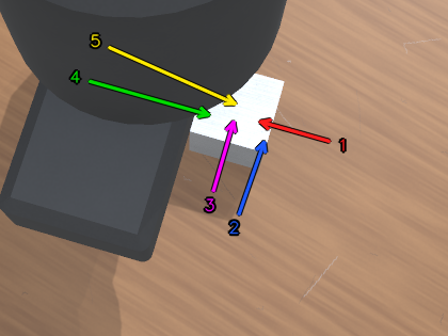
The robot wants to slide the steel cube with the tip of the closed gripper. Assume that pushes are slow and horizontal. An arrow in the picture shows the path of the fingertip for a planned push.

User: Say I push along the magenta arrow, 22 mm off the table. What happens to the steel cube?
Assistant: It slides along with almost no turn.
